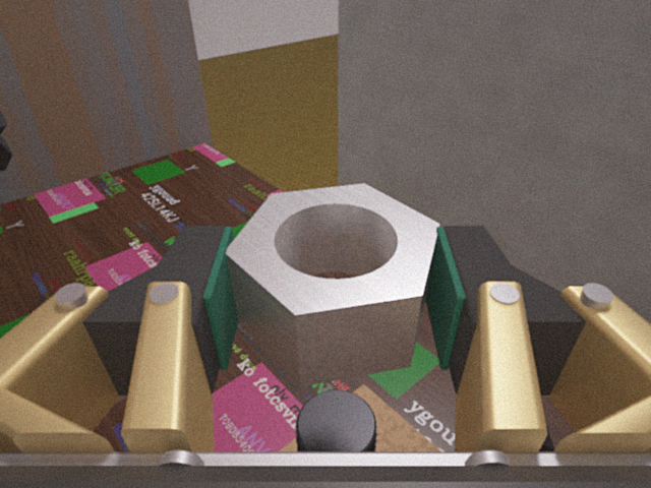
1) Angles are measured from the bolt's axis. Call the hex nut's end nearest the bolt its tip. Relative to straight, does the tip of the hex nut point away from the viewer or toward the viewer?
away
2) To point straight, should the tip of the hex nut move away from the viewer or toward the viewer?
toward
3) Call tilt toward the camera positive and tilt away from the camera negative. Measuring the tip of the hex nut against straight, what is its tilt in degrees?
-3°
